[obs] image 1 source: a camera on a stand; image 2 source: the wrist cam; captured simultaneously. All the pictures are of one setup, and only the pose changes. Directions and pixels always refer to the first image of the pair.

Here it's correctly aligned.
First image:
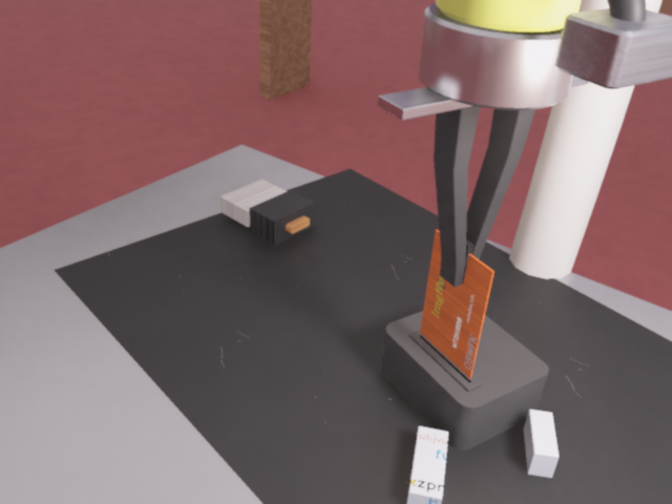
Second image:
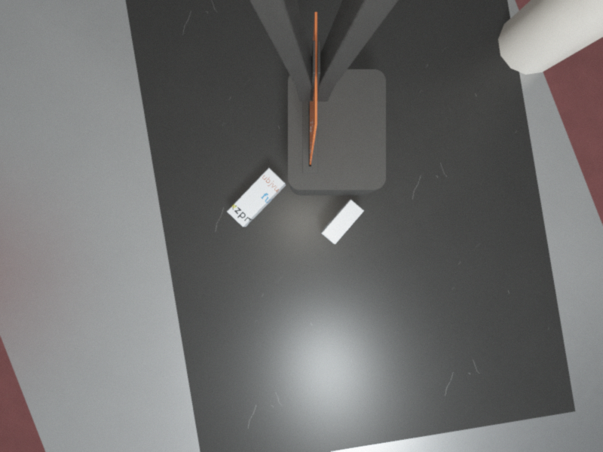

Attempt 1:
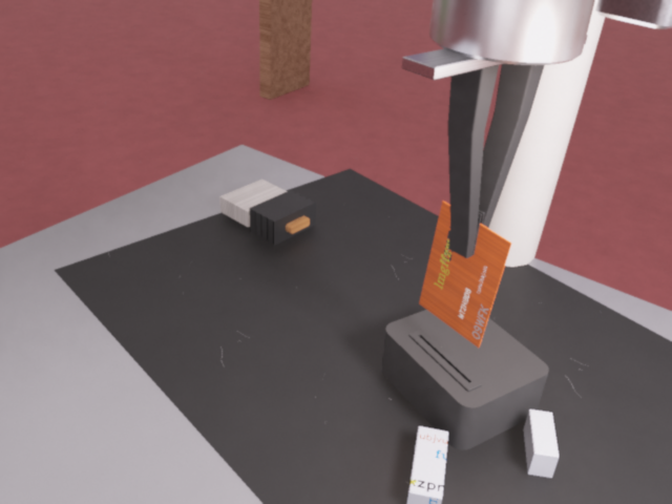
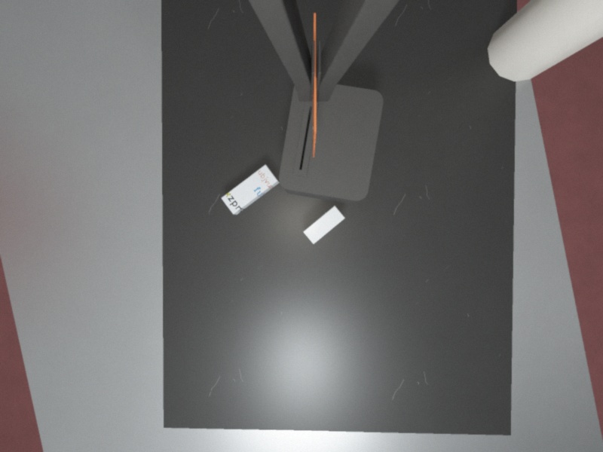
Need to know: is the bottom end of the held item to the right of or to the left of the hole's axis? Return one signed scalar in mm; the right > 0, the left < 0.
-1.1
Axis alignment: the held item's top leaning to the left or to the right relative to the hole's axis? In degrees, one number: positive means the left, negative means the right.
-4
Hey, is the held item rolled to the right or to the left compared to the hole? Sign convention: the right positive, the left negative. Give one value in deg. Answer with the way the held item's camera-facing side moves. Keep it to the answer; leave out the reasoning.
10
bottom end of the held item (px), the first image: (448, 325)
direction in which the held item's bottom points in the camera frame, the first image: [-0.10, 0.80, 0.59]
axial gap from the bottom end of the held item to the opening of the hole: 22.3 mm

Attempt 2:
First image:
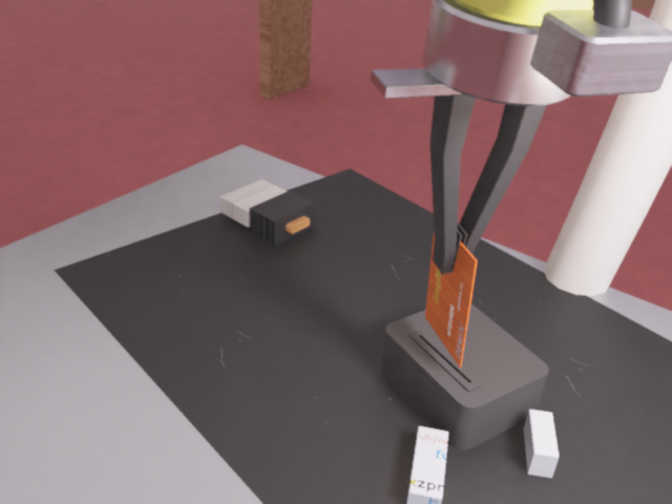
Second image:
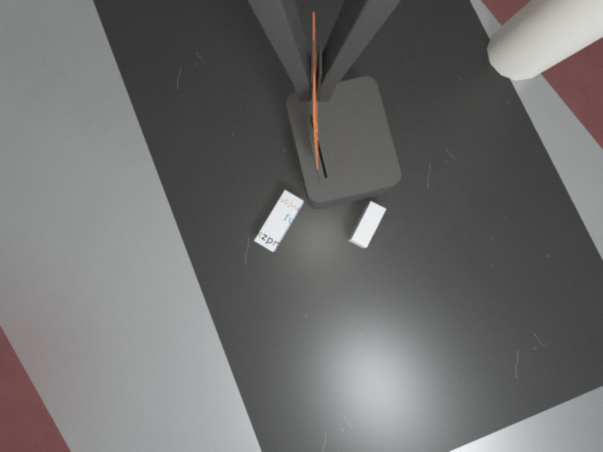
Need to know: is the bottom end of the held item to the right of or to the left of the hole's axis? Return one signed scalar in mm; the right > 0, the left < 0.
-3.0
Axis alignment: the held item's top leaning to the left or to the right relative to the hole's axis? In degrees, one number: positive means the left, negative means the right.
2
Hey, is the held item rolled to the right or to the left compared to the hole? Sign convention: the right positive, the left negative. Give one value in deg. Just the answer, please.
-13
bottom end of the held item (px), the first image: (442, 341)
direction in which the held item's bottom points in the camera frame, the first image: [0.00, 0.82, 0.57]
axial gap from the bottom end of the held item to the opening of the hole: 11.9 mm

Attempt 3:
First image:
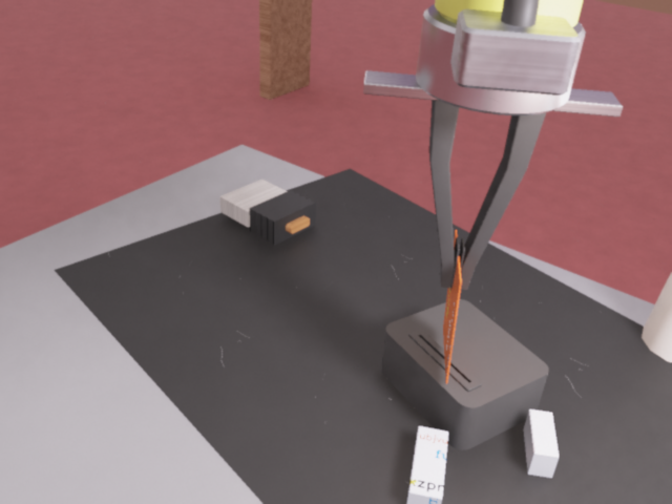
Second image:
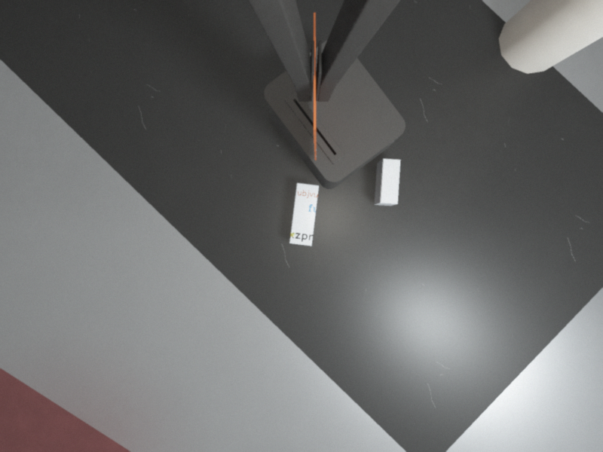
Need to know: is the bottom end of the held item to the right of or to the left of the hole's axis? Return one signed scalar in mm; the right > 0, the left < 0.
0.4
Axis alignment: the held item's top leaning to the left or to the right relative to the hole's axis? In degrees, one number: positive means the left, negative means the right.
2
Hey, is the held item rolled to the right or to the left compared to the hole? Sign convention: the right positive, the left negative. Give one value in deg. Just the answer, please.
-37
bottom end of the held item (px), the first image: (445, 354)
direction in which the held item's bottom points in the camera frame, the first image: [0.00, 0.80, 0.59]
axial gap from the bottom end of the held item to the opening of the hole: 2.6 mm

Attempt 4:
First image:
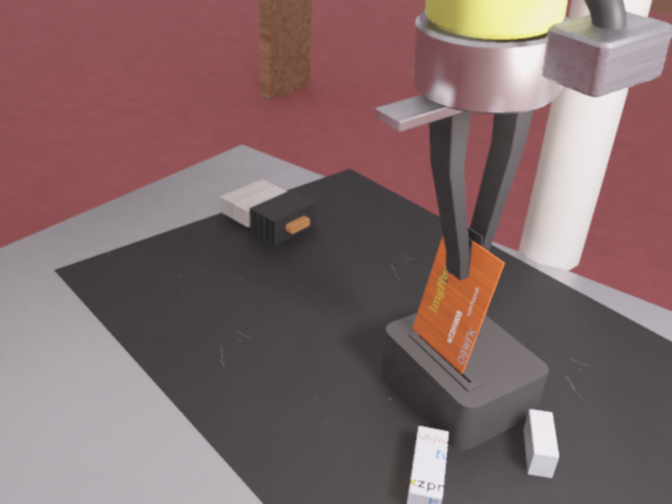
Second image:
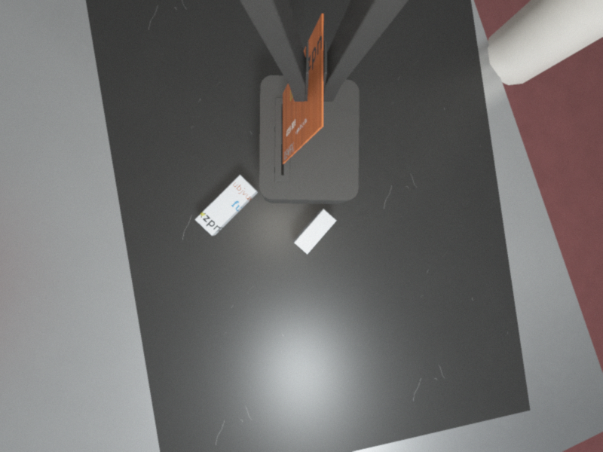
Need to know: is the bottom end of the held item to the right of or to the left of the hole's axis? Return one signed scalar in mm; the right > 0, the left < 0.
-5.7
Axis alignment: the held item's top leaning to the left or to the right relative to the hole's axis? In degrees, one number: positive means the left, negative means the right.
-8
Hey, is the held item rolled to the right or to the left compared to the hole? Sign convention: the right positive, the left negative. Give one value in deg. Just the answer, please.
1
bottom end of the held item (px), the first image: (436, 350)
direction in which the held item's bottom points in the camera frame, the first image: [-0.22, 0.87, 0.44]
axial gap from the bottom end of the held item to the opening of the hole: 0.2 mm

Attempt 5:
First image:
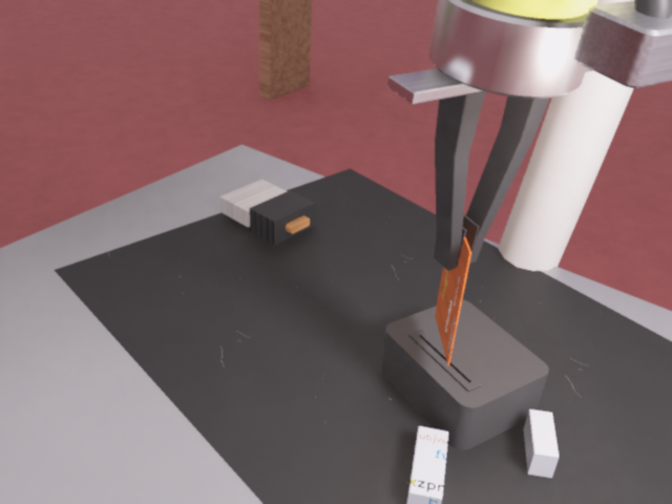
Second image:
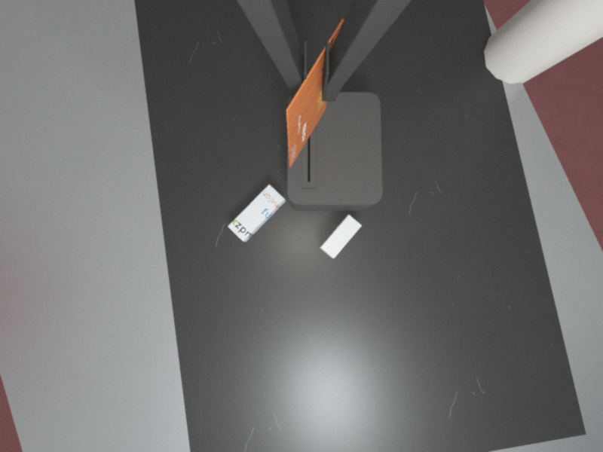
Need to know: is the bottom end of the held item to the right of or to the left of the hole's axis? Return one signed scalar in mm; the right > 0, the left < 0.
-3.7
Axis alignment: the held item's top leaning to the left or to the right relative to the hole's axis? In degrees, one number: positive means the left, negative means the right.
0
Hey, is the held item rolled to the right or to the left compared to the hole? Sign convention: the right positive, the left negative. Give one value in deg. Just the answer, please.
-30
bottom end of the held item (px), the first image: (441, 339)
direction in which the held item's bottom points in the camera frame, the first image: [-0.06, 0.85, 0.52]
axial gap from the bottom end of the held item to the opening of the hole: 14.1 mm
